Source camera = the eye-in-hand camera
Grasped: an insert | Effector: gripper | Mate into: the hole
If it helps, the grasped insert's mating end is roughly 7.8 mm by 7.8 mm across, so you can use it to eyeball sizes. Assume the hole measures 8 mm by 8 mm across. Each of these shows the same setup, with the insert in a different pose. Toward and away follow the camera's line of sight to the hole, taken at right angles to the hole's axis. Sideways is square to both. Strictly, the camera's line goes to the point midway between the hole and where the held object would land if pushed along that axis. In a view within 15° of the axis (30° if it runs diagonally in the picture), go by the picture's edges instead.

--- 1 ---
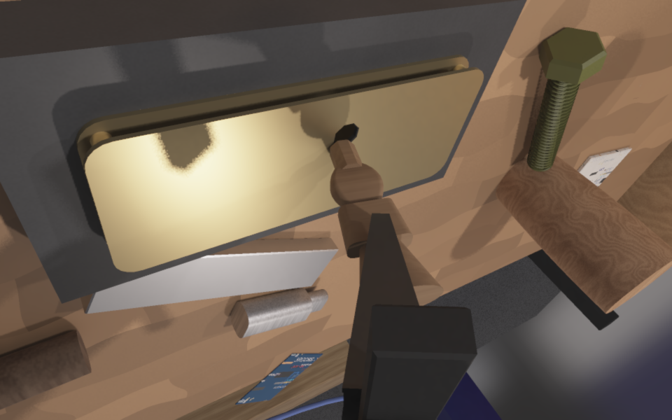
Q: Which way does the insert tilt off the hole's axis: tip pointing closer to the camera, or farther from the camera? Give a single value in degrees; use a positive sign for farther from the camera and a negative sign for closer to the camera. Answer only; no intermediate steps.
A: 10
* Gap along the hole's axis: 1.2 mm

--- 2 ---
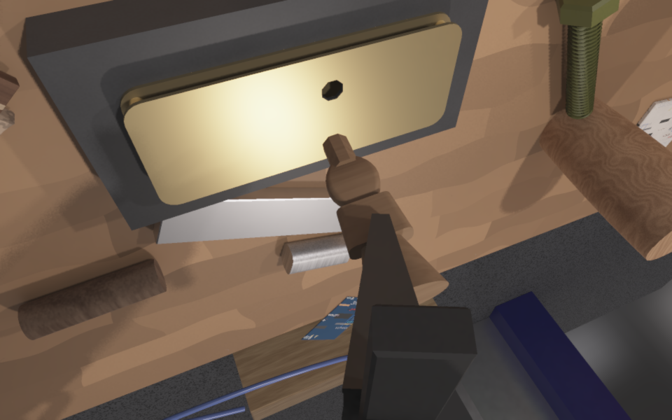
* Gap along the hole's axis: 35.3 mm

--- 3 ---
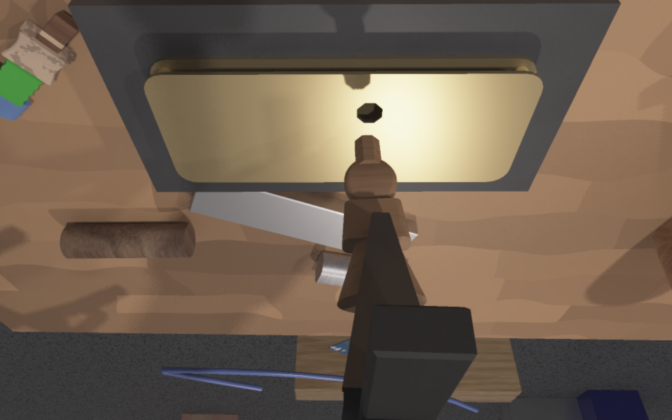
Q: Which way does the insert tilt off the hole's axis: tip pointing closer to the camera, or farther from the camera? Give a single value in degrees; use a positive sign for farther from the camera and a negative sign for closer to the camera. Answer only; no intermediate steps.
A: 0
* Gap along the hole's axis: 15.0 mm

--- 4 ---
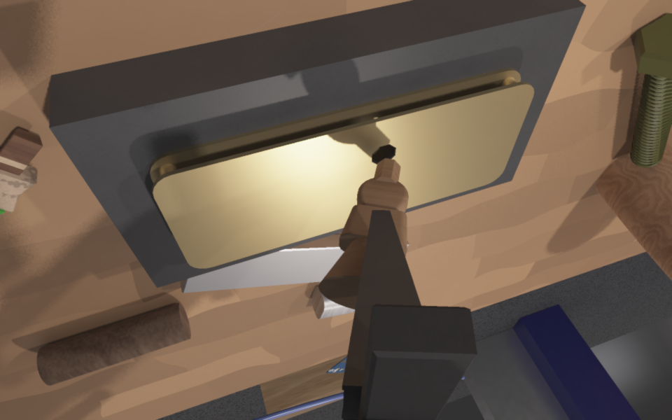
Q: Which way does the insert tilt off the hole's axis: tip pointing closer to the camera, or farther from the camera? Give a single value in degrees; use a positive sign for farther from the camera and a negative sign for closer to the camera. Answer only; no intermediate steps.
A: 27
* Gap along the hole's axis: 5.0 mm

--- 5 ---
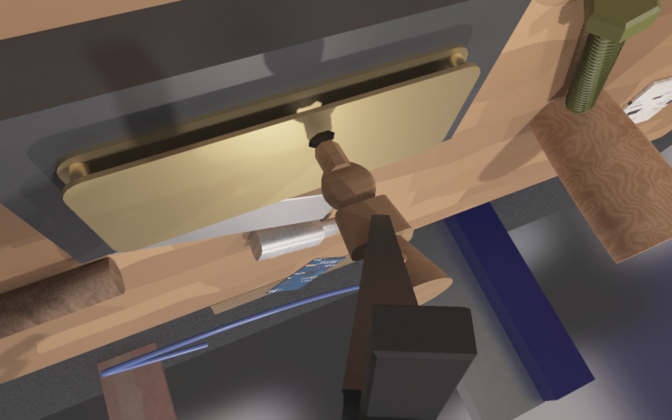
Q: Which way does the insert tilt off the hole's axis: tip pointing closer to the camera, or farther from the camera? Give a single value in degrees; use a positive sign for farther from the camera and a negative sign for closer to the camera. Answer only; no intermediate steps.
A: 14
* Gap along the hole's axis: 3.9 mm

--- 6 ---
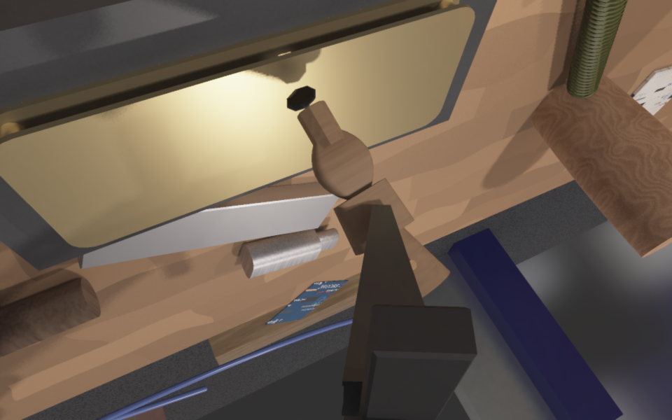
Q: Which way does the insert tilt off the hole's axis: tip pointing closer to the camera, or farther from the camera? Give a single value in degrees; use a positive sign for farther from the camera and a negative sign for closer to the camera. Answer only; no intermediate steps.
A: -27
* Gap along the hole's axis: 8.0 mm

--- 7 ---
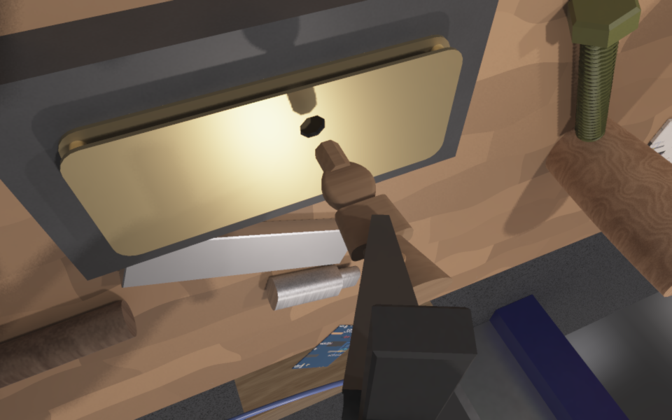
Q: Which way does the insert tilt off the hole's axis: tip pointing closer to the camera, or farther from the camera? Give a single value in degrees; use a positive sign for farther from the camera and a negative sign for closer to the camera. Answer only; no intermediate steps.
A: 0
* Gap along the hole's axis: 11.3 mm
